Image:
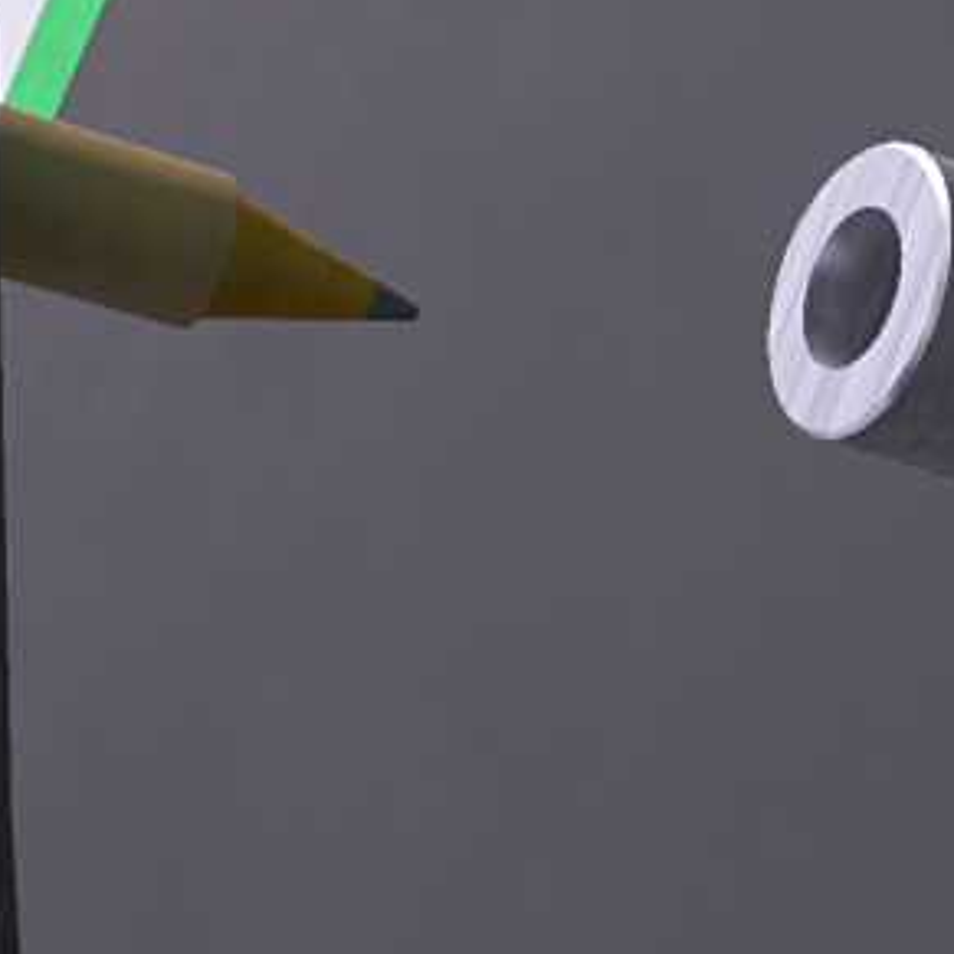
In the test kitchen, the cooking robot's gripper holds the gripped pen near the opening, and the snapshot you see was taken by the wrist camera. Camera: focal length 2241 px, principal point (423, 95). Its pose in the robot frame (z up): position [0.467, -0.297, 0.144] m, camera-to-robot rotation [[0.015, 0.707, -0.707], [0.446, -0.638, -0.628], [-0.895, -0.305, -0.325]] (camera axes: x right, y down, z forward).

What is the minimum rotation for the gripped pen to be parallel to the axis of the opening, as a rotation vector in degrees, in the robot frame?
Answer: [1, -2, 0]
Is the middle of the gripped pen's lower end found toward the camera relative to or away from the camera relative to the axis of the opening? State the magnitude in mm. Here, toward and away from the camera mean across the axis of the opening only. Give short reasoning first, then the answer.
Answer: Leading end at (415, 314), opening at (851, 287)
Gap along the axis ≈ 25.4 mm
Pushed straight in, it lands at (745, 415)
Its miss has a component of 63.4 px away from the camera
Scale that way ≈ 7.56 px/mm
Offset = 63.4 / 7.56 = 8.4 mm
Answer: away, 8.4 mm
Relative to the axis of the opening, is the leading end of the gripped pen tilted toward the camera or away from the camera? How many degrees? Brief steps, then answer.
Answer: Leading end at (415, 314)
20 mm back along its center line: (130, 229)
If it were straight, that would be at (128, 226)
The difference has a component of 2.5 px toward the camera
At about 3.65 px/mm, that's 2.5 / 3.65 = 0.7 mm
Its rear end leans asin(0.7 / 20) = 2° that way, so its leading end points away from the camera
Answer: away, 2°
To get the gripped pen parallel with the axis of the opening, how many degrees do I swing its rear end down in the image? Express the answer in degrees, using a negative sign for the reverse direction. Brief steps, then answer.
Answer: Leading end at (415, 314)
20 mm back along its center line: (130, 229)
If it were straight, that would be at (128, 226)
The difference has a component of 1.6 px down in the image
At about 16.14 px/mm, that's 1.6 / 16.14 = 0.1 mm
Its rear end leans asin(0.1 / 20) = 0° that way
Answer: 0
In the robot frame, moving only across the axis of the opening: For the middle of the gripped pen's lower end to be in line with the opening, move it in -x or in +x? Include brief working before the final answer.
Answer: Move down in the image ≈ -10.3 mm, along [0.71, -0.70, 0.00]
Move away from the camera ≈ -8.4 mm, along [-0.70, -0.71, 0.00]
x: -10.3 × 0.71 + -8.4 × -0.7 = -1.4 mm
Answer: -x
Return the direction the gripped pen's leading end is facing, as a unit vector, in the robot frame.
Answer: [-0.03, -0.02, -1.00]
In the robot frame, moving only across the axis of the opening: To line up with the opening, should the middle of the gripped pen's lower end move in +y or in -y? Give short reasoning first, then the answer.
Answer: Move down in the image ≈ -10.3 mm, along [0.71, -0.70, 0.00]
Move away from the camera ≈ -8.4 mm, along [-0.70, -0.71, 0.00]
y: -10.3 × -0.7 + -8.4 × -0.71 = 13.2 mm
Answer: +y
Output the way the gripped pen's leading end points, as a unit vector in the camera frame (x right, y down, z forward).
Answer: [0.88, 0.30, 0.36]
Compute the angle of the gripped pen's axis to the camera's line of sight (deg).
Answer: 68°
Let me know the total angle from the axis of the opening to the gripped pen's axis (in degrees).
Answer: 2°
